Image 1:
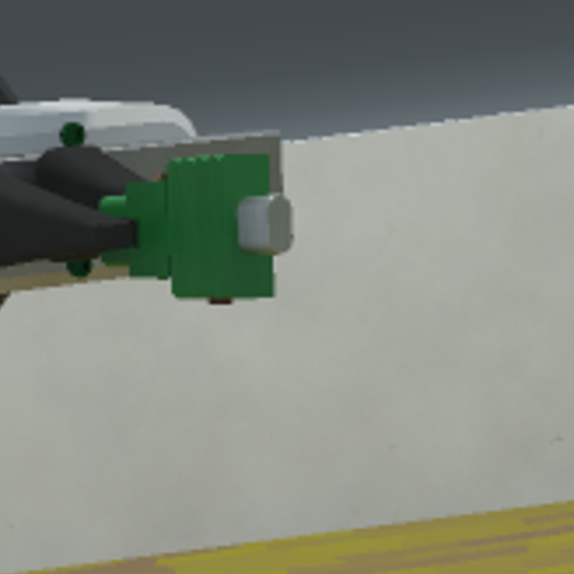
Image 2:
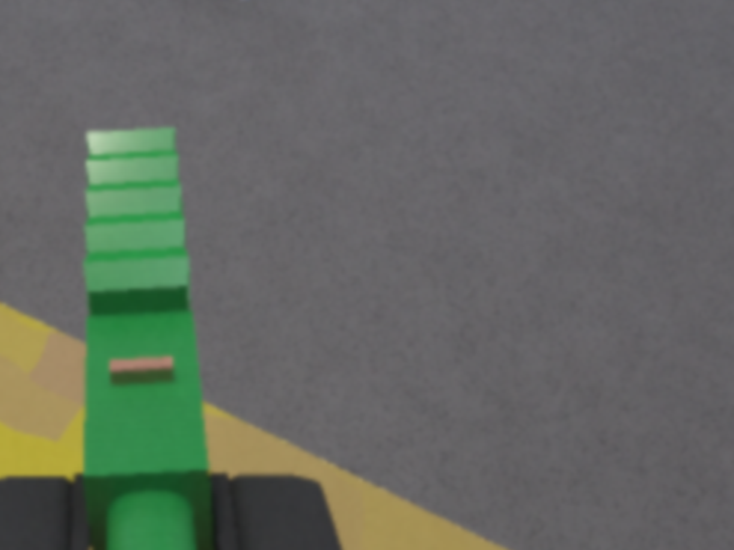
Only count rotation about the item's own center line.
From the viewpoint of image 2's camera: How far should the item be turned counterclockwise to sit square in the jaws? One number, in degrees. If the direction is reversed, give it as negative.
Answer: -4

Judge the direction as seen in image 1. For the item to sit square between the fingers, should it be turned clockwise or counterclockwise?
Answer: counterclockwise

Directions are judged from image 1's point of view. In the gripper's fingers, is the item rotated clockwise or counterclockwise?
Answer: clockwise
